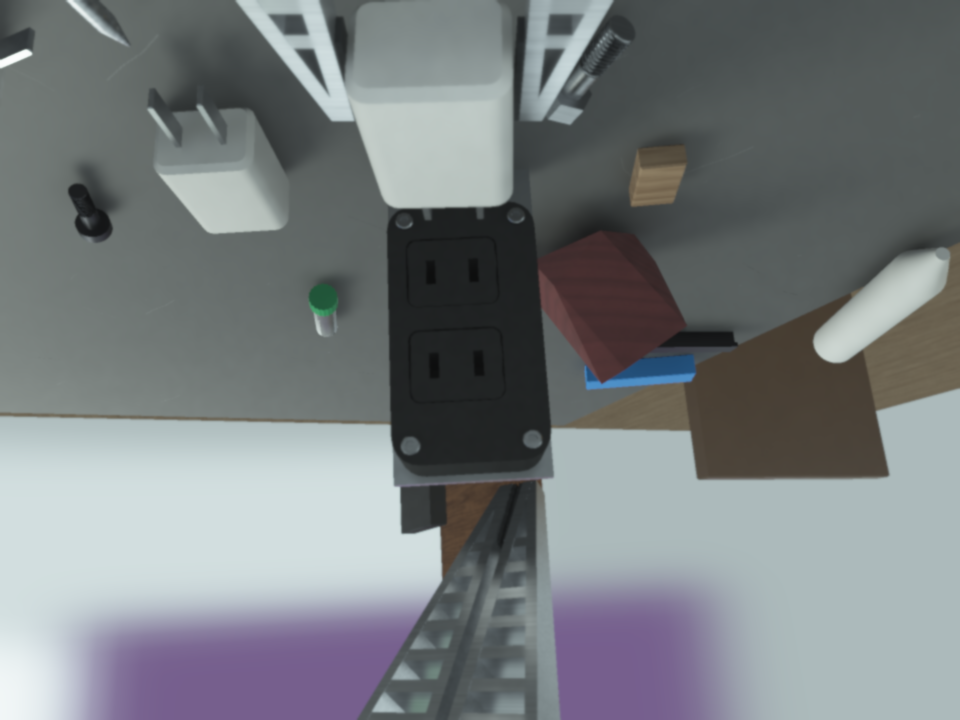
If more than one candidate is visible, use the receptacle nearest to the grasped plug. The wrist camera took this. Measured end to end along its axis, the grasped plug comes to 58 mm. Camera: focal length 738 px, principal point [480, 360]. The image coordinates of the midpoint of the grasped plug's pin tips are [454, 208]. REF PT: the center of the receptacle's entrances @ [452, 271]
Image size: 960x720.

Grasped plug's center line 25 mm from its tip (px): [445, 151]
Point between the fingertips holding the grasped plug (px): [437, 108]
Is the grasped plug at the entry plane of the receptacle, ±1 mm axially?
No
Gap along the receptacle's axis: 40 mm
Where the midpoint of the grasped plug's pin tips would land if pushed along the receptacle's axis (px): [459, 273]
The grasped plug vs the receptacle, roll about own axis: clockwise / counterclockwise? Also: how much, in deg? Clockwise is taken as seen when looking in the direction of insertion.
Clockwise, 3°
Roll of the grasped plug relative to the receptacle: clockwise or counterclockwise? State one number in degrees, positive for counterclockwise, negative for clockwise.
-3
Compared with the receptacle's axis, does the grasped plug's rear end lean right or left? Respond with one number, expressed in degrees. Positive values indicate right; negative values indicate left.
-2
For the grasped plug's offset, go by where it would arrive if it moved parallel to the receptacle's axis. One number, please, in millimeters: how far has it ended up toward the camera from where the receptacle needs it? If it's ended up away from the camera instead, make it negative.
+1 mm
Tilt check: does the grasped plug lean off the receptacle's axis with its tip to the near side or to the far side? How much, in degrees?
0°
